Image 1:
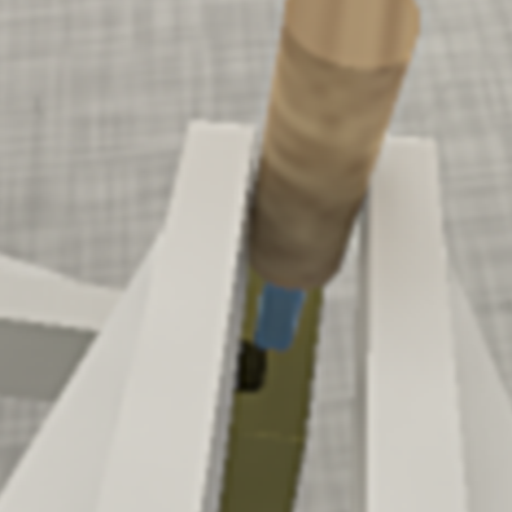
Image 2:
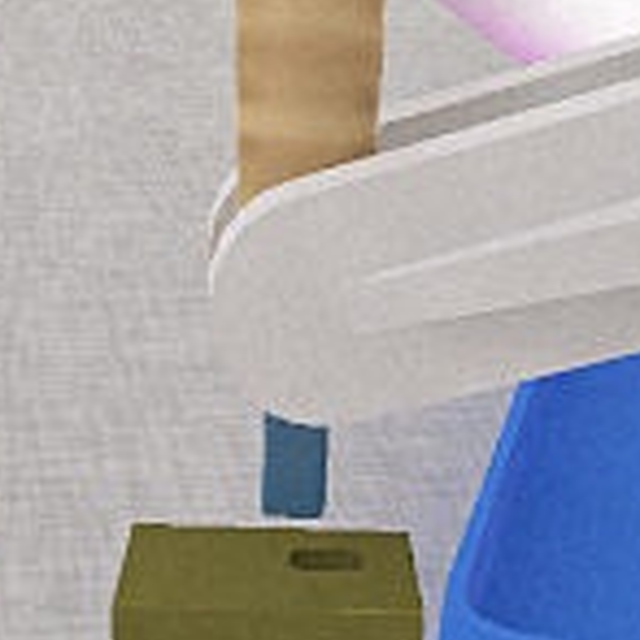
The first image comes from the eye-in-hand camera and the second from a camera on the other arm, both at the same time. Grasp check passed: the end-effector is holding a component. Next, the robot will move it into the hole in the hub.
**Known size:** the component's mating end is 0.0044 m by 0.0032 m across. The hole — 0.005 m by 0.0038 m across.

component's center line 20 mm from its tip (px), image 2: (303, 213)
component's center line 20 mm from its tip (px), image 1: (311, 181)
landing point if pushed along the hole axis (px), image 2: (291, 547)
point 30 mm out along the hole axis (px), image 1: (272, 134)
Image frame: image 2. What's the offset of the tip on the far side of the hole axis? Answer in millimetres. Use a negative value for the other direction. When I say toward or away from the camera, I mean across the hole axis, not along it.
2
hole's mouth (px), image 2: (325, 560)
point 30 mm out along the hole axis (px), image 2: (346, 98)
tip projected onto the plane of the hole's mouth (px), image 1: (272, 345)
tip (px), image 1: (274, 327)
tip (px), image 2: (293, 511)
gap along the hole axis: 3 mm
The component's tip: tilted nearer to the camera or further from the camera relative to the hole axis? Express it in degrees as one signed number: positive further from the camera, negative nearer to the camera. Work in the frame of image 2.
-3
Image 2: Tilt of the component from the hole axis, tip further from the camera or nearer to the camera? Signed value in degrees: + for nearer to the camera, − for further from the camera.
3
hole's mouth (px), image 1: (244, 365)
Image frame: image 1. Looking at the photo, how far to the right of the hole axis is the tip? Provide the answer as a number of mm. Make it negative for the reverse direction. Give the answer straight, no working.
2
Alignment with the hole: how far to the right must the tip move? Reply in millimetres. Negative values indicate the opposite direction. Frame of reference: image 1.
-2
